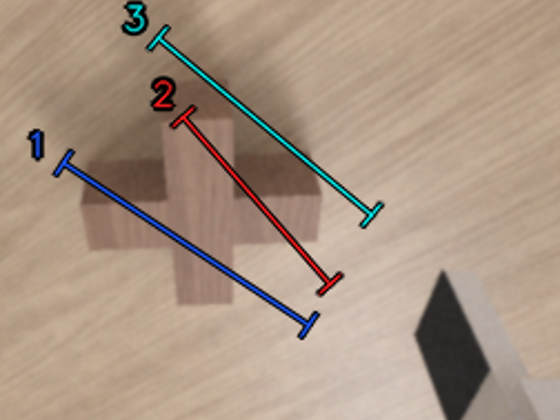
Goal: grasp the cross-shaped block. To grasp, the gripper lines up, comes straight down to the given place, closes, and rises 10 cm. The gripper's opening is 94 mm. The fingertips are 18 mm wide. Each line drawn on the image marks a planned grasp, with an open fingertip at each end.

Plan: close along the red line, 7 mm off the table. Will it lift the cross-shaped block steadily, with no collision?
No
